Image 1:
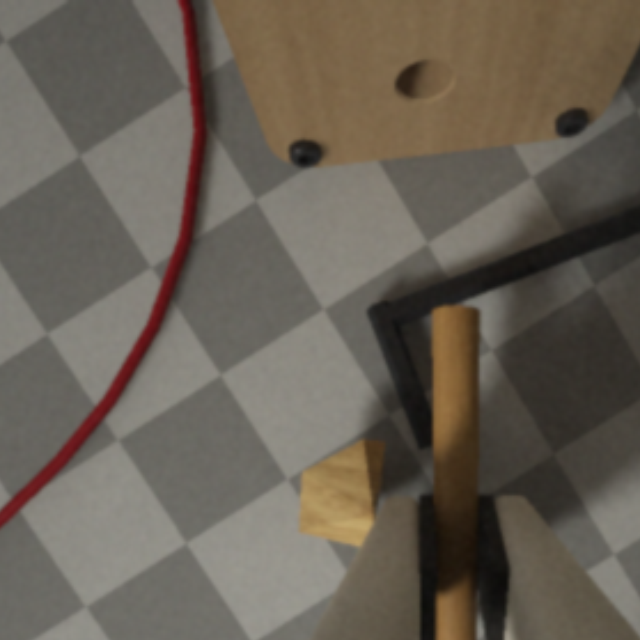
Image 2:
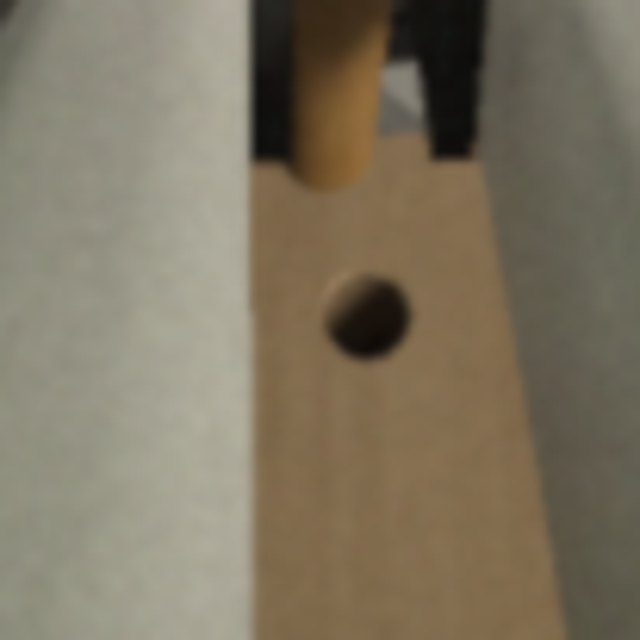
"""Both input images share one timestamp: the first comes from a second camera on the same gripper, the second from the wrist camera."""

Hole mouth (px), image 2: (365, 315)
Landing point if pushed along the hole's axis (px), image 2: (352, 268)
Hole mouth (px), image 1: (425, 82)
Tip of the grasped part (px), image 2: (326, 150)
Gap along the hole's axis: 0.0306 m
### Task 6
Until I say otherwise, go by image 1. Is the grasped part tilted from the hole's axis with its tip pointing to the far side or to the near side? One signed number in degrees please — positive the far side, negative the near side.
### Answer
-5
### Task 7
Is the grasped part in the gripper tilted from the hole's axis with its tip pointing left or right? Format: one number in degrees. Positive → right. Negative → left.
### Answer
7
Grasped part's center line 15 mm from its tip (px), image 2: (333, 52)
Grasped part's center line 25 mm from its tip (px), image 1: (456, 474)
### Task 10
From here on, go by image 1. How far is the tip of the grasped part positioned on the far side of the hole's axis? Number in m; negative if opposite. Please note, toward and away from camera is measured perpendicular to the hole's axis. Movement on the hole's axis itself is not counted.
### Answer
0.0046
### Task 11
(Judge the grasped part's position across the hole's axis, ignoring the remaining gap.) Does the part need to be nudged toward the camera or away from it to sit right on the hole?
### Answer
Toward it
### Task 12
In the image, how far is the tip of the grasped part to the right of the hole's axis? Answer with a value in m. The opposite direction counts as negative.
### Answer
0.0006
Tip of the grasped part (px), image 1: (456, 310)
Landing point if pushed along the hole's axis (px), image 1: (431, 102)
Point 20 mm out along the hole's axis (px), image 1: (442, 227)
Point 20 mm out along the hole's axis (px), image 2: (350, 247)
